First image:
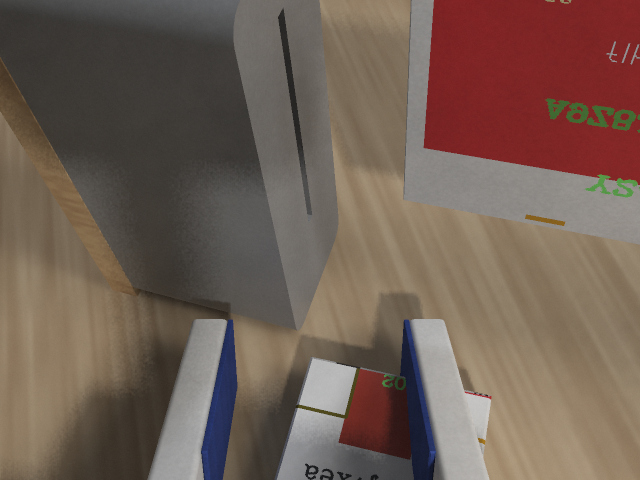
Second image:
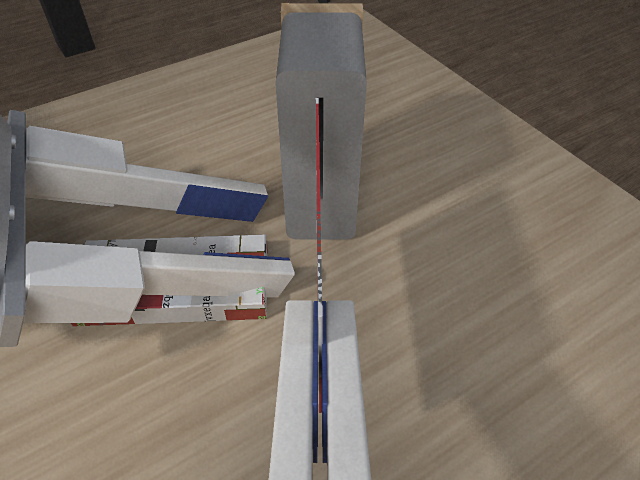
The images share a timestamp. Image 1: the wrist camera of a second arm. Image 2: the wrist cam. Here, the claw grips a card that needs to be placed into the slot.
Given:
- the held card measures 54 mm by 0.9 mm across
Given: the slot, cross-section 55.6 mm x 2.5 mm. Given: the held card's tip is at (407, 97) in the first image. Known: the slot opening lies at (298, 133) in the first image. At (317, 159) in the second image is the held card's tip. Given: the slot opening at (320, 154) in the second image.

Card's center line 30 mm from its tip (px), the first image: (596, 126)
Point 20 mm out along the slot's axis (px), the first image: (400, 153)
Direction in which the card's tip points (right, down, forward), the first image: [-0.95, -0.20, 0.23]
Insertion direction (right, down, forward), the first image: [-0.95, -0.22, 0.24]
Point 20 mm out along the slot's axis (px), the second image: (319, 187)
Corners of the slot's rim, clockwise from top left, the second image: (316, 97), (323, 97), (322, 201), (317, 201)
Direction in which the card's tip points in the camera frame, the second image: [-0.01, -0.76, 0.65]
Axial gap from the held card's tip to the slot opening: 21.1 mm
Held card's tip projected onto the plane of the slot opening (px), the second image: (318, 124)
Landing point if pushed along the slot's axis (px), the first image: (287, 76)
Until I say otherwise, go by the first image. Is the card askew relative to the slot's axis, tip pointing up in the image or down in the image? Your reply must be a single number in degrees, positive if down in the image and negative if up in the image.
1
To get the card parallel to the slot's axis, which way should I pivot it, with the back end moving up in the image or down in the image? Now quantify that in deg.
Down, 1°
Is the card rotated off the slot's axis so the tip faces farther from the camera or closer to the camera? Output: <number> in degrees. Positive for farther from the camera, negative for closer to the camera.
-1
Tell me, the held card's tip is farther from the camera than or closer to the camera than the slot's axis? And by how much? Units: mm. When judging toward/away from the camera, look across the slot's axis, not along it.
Closer, 11.6 mm
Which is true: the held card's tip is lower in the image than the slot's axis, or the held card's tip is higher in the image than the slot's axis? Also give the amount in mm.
Higher, 9.7 mm
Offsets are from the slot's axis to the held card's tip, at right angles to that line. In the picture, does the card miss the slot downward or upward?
It misses upward in the picture.
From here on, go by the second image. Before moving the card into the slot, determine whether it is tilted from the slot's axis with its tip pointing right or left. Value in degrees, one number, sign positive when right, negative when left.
-1
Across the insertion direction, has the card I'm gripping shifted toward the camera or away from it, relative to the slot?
It has shifted toward the camera.
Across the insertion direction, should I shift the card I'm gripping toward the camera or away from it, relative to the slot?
I should shift it away from the camera.
